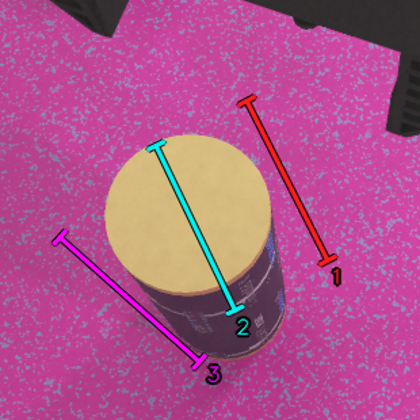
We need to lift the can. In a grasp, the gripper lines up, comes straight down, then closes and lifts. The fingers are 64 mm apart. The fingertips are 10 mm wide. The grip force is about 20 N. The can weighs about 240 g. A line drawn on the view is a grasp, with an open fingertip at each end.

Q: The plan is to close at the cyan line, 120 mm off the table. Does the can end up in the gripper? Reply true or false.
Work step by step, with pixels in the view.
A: Open fingertips: (156, 145) and (235, 310)
Way in: clear.
The fingers overlap it by 14 mm from their tips.
Width at the pads: 52 mm
Once gripped, the pads press on it head-on.
Weight: about 240 g
Center of mass: (211, 265), 1 mm horizontally from the middle of where it's gripped
The pads can hold that.
Answer: true
